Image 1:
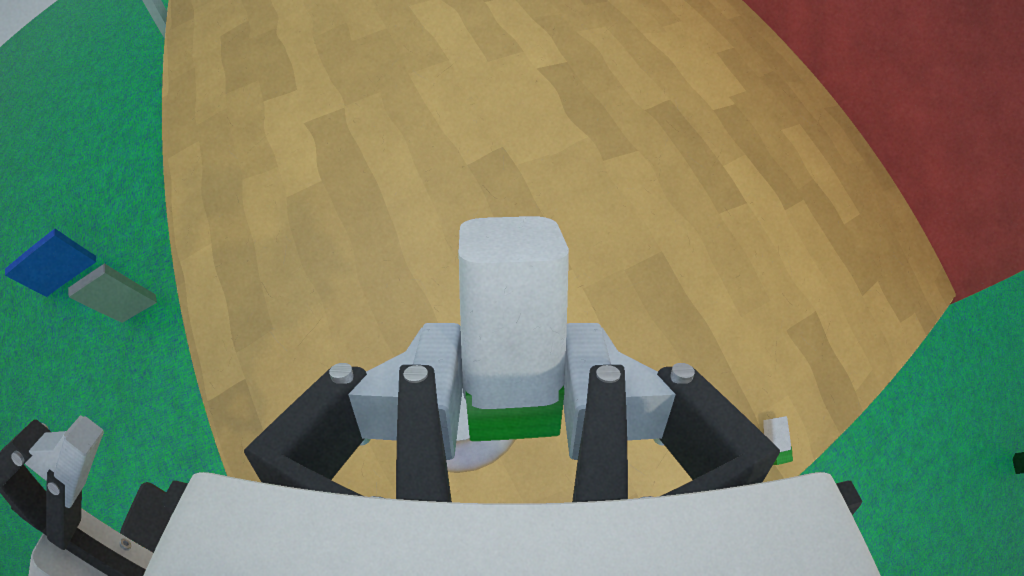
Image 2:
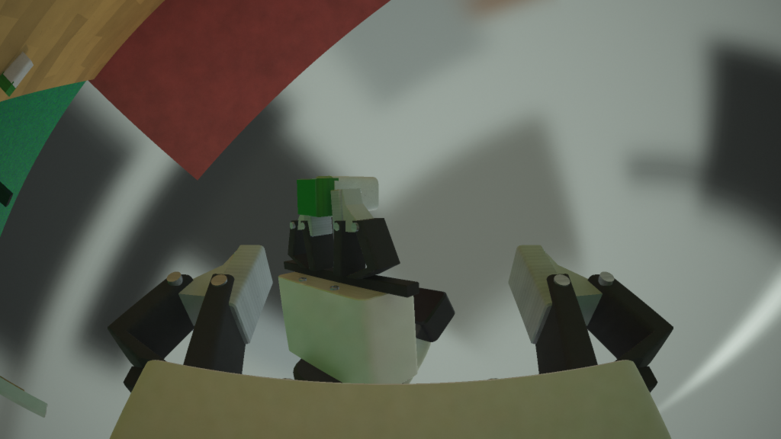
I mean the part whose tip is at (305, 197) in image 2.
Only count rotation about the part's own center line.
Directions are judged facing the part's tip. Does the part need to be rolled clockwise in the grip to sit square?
no
